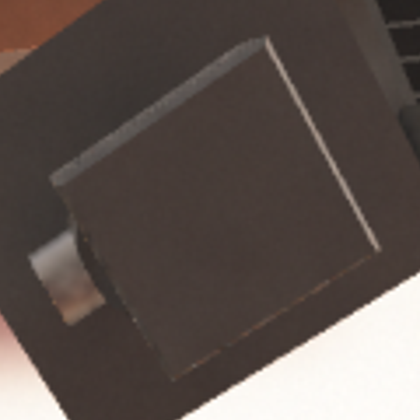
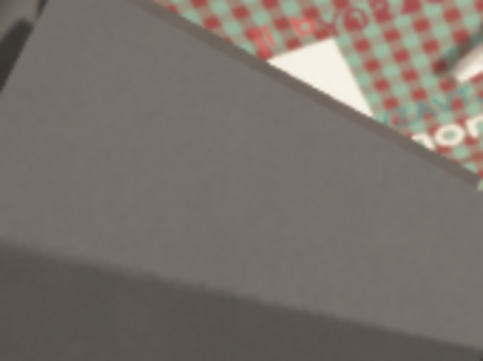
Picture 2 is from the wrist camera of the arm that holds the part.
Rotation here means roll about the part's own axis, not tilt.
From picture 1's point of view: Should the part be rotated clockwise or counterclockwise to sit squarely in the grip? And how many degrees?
clockwise, 28°

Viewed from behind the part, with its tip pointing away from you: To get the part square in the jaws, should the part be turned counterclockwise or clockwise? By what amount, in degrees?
counterclockwise, 28°

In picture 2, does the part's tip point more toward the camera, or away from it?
away

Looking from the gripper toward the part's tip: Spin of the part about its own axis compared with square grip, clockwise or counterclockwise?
clockwise
